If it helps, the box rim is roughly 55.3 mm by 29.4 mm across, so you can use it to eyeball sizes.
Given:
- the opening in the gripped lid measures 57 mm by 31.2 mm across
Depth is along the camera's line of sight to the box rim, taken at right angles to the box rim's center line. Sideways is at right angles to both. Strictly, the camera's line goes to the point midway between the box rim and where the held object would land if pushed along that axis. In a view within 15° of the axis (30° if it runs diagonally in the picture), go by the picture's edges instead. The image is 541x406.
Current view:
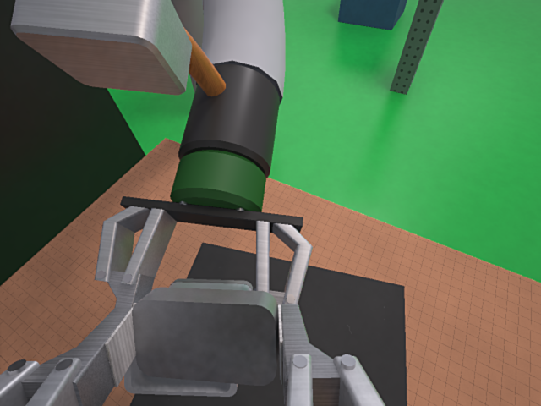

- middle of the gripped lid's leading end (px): (212, 325)
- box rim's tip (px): (180, 367)
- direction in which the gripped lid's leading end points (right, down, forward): [0.13, -0.14, 0.98]
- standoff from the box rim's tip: 5.0 mm
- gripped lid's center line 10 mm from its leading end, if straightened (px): (207, 338)
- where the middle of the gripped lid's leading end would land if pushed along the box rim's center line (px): (214, 319)
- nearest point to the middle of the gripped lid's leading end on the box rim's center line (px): (177, 374)

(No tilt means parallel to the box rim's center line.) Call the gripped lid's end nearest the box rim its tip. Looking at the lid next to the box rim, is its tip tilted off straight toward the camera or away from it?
Its tip is tilted off toward the camera.

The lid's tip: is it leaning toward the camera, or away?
toward

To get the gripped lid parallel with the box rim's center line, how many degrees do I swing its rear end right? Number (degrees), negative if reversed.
5

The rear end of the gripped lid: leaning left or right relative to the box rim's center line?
left

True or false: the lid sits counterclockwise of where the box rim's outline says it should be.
True.

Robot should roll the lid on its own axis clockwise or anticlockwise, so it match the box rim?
clockwise

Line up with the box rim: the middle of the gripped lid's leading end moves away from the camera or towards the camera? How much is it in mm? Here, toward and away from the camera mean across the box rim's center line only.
away, 29.0 mm

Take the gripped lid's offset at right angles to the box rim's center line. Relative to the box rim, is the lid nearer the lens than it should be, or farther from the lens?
Nearer

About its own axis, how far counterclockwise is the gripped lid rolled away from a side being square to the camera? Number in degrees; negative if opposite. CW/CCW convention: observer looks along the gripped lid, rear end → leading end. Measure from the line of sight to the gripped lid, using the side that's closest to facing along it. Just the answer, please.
31
